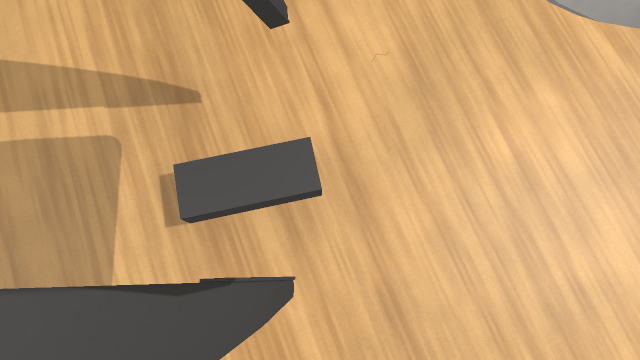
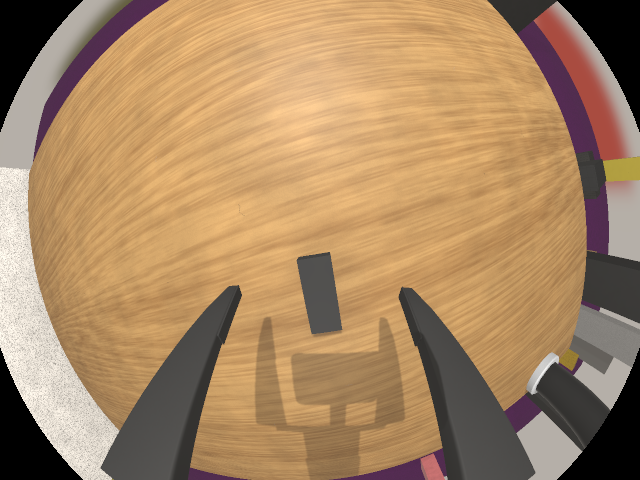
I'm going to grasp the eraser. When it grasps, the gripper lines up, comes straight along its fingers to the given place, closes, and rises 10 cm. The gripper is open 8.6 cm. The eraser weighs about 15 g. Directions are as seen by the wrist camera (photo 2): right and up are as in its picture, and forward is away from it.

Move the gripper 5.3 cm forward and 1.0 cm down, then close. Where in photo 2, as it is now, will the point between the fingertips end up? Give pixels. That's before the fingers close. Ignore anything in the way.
(320, 289)

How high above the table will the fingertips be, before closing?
0.3 cm

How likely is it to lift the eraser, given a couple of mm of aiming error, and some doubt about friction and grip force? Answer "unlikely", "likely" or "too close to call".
likely

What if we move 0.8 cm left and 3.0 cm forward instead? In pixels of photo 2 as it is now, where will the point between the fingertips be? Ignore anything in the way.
(308, 282)

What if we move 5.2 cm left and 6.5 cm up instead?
(226, 173)

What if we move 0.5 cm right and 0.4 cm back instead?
(330, 295)

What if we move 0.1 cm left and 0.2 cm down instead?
(317, 296)
